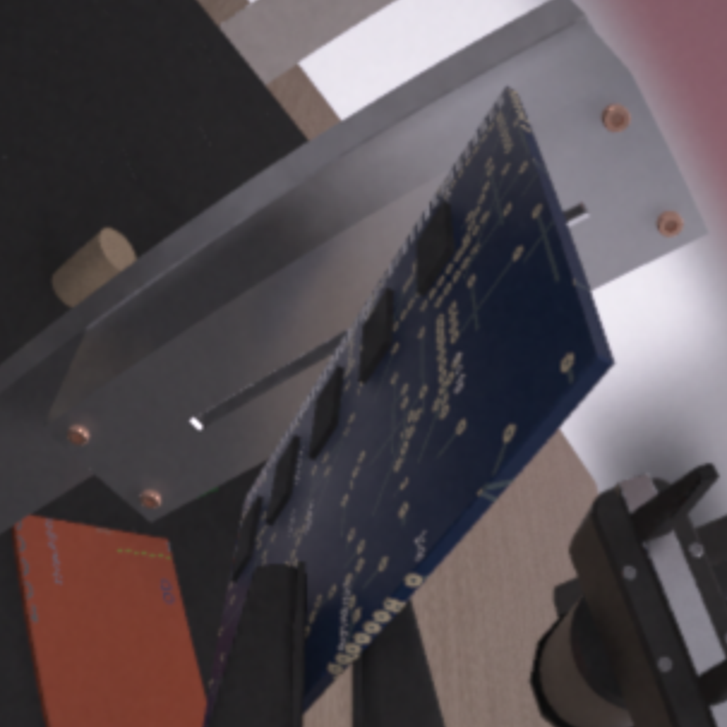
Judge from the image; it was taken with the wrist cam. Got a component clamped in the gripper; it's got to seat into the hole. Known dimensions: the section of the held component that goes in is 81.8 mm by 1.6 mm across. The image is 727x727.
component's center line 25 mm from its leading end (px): (348, 431)
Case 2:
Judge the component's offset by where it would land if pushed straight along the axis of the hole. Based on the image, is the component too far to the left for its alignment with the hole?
Yes
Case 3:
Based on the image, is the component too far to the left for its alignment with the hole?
Yes
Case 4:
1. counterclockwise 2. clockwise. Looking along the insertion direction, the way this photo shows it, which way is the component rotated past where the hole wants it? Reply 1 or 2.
1
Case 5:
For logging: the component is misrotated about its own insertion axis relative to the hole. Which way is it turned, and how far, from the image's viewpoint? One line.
counterclockwise 28 degrees
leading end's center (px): (358, 323)
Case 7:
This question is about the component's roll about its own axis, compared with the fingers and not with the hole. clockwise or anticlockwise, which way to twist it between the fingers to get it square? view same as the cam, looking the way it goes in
anticlockwise
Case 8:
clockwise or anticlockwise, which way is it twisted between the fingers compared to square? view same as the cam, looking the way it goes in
clockwise
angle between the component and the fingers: 4°
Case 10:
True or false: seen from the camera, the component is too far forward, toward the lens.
True
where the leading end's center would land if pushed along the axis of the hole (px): (361, 254)
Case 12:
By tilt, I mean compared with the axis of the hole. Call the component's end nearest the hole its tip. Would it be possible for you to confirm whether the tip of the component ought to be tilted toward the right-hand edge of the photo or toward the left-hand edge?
It ought to be tilted toward the left-hand edge.
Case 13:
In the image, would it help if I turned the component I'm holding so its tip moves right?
No
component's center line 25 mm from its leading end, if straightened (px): (353, 435)
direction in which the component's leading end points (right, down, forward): [0.01, -0.67, 0.74]
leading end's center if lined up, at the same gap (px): (372, 396)
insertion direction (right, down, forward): [-0.02, -0.69, 0.73]
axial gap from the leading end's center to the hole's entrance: 20.9 mm
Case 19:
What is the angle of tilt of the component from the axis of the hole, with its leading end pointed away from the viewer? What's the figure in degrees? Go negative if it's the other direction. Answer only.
+1
